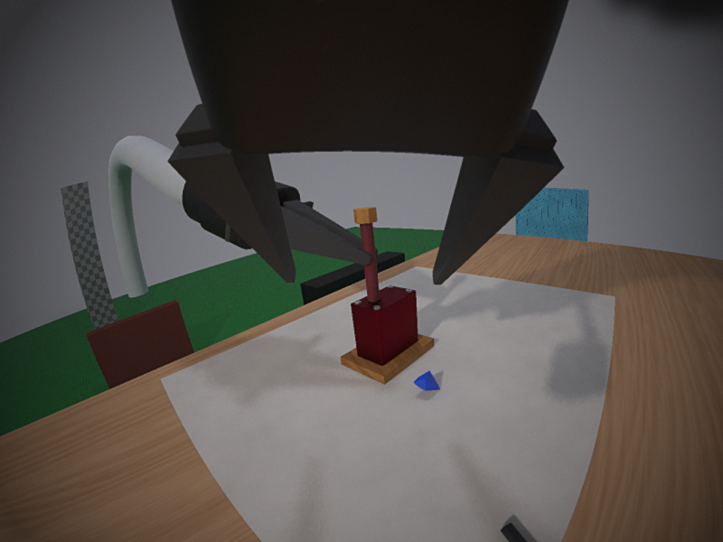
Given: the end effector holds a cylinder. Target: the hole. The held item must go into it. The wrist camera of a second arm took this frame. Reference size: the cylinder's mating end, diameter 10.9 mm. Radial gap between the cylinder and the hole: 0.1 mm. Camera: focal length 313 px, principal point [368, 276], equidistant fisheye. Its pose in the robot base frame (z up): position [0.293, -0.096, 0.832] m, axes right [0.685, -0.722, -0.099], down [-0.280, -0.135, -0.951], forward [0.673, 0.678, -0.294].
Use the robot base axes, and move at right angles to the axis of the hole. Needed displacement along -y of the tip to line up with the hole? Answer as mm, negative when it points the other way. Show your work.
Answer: Move right ≈ 0.5 mm, along [0.70, -0.71, 0.00]
Move farther from the camera ≈ 3.5 mm, along [0.71, 0.70, 0.00]
y: 0.5 × -0.71 + 3.5 × 0.7 = 2.1 mm
Answer: -2.1
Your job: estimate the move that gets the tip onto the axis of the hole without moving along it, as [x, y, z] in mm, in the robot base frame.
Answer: [2.8, 2.1, 0.0]
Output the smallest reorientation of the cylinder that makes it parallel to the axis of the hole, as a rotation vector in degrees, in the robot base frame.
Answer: [0, 0, 0]
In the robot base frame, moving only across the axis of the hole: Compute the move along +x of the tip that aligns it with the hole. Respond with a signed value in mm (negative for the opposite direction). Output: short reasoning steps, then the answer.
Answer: Move right ≈ 0.5 mm, along [0.70, -0.71, 0.00]
Move farther from the camera ≈ 3.5 mm, along [0.71, 0.70, 0.00]
x: 0.5 × 0.7 + 3.5 × 0.71 = 2.8 mm
Answer: 2.8
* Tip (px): [373, 301]
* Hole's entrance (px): [374, 299]
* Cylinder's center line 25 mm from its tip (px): [371, 274]
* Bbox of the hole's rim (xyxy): [368, 297, 380, 302]
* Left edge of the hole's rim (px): [368, 300]
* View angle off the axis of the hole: 69 degrees
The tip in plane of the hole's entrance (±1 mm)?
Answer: Yes
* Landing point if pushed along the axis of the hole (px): [373, 301]
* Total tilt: 0 degrees
